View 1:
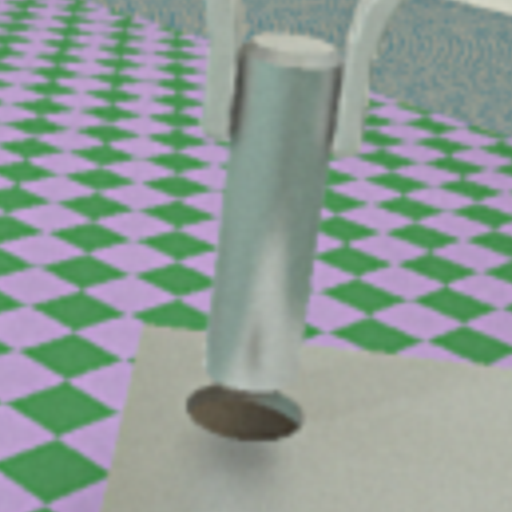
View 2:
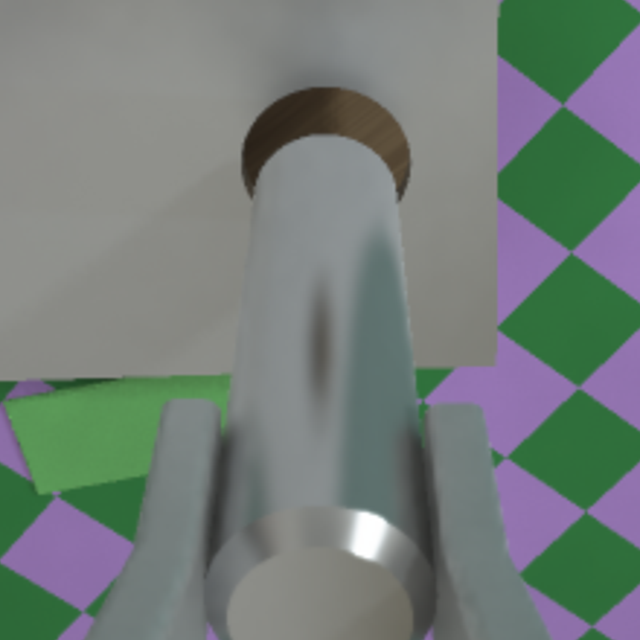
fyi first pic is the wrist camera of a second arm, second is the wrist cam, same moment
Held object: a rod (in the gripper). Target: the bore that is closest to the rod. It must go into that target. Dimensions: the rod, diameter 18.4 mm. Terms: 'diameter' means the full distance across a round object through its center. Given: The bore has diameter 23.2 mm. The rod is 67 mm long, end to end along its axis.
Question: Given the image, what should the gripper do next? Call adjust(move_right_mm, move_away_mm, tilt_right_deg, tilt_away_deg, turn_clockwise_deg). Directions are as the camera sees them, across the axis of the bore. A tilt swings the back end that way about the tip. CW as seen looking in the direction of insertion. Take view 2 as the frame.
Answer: adjust(0.0, 0.0, 0, 0, 0)
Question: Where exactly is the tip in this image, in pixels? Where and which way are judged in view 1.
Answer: (249, 377)
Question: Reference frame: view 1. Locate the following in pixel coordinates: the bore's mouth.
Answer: (245, 411)
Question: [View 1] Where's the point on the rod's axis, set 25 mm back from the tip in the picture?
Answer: (265, 259)
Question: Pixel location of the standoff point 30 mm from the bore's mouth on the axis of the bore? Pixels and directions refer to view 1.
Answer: (263, 270)
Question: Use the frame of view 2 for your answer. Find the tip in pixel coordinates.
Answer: (325, 191)
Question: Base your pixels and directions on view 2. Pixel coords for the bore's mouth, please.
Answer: (325, 164)
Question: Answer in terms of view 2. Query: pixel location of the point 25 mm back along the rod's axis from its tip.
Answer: (324, 304)
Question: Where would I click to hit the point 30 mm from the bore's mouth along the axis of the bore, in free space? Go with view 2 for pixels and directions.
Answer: (324, 291)
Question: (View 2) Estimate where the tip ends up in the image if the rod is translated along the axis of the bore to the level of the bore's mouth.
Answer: (325, 164)
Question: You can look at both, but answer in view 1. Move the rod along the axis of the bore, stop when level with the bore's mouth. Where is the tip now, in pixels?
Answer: (245, 411)
